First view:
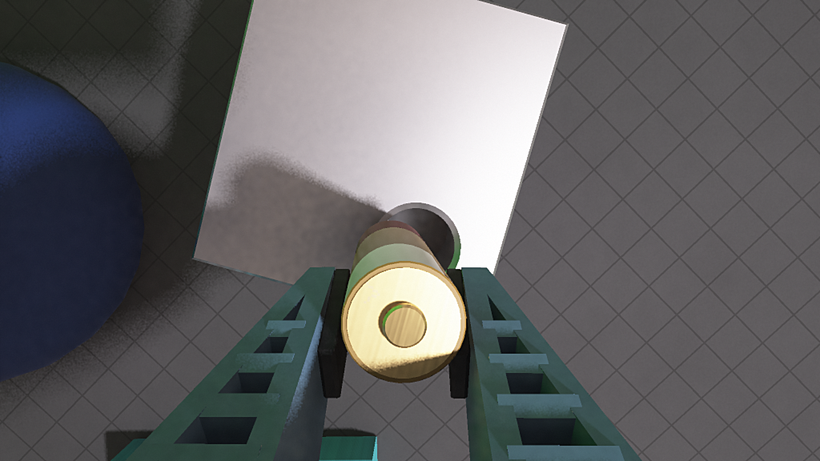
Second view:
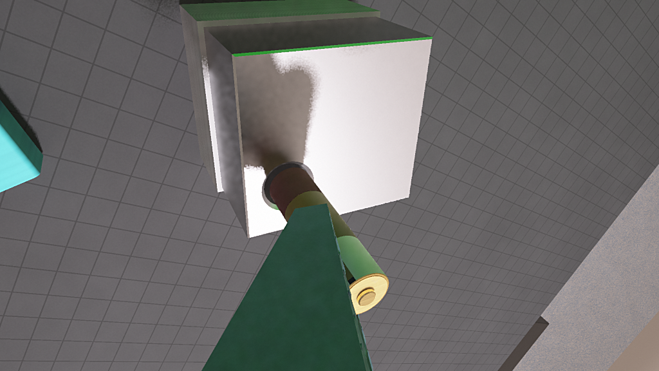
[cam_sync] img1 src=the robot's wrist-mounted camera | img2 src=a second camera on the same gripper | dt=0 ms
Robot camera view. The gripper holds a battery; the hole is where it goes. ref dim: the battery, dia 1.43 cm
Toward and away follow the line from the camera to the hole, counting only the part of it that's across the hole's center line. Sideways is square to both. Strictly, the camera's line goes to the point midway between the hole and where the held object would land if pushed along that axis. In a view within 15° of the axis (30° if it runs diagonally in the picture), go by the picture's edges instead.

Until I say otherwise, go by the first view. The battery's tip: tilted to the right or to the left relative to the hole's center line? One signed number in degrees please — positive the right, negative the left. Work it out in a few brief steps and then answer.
Tip at [390, 254]
50 mm back along its center line: [404, 323]
If it were straight, that would be at [367, 319]
The difference has a component of 36.8 px to the right
At about 8.86 px/mm, that's 36.8 / 8.86 = 4.2 mm
Its back end leans asin(4.2 / 50) = 5° that way, so its tip points to the left
=> -5
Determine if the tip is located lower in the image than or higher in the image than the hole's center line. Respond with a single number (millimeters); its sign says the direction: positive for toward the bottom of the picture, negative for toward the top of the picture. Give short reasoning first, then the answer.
Tip at [390, 254], hole at [415, 247]
Gap along the axis ≈ 6.6 mm
Pushed straight in, it lands at [392, 250]
Its miss has a component of 3.0 px toward the bottom of the picture
Scale that way ≈ 4.58 px/mm
Offset = 3.0 / 4.58 = 0.7 mm
=> 0.7
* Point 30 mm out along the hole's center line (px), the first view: [414, 272]
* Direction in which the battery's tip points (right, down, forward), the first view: [-0.07, -0.11, 0.99]
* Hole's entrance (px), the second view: [288, 186]
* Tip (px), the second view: [289, 185]
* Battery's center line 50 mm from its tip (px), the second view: [365, 295]
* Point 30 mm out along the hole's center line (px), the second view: [324, 235]
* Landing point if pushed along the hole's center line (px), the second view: [282, 176]
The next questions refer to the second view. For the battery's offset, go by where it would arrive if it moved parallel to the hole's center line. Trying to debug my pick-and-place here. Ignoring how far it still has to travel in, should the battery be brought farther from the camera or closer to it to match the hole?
Farther
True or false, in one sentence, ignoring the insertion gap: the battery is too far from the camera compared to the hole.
False, it is not too far from the camera.
